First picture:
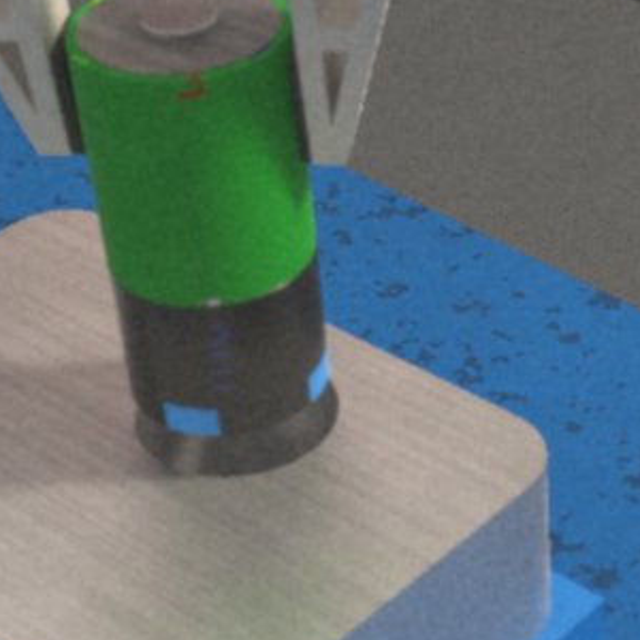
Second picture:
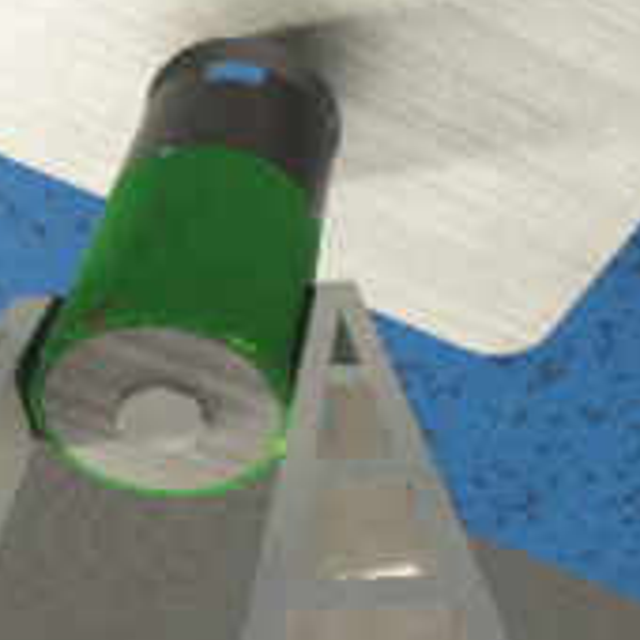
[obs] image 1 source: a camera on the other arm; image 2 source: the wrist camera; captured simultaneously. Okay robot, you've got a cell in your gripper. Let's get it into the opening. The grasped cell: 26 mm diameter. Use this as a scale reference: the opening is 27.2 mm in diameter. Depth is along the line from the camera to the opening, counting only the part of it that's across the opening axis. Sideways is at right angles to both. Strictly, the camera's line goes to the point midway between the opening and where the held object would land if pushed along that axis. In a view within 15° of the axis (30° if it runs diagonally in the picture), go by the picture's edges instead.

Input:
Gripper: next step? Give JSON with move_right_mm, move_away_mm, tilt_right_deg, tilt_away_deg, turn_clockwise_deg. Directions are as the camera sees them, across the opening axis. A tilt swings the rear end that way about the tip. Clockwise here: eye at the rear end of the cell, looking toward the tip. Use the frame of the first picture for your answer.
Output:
{"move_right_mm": 0.2, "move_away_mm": 0.1, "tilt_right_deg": 0, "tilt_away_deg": 0, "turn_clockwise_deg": 0}

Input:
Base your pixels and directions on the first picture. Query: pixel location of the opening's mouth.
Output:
x=237, y=411

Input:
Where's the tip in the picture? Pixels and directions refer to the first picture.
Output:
x=230, y=375

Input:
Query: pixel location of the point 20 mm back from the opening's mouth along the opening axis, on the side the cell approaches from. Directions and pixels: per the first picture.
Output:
x=218, y=286

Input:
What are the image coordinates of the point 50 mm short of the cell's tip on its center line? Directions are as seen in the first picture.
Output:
x=179, y=23

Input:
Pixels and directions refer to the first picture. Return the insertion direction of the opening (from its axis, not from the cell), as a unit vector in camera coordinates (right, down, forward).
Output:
[0.03, 0.74, 0.67]

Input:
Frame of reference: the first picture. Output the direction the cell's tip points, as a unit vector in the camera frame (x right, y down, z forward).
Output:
[0.02, 0.74, 0.67]

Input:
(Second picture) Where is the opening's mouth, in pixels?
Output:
x=244, y=122

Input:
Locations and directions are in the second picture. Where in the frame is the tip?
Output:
x=238, y=145

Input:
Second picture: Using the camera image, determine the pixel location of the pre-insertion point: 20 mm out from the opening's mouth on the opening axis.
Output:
x=220, y=205

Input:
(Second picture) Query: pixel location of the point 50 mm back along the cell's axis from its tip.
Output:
x=162, y=413

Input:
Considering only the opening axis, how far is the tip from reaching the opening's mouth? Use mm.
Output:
6.1 mm

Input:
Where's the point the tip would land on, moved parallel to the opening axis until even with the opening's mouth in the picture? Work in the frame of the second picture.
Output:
x=245, y=121

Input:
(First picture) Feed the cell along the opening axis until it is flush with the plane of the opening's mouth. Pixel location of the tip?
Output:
x=235, y=412
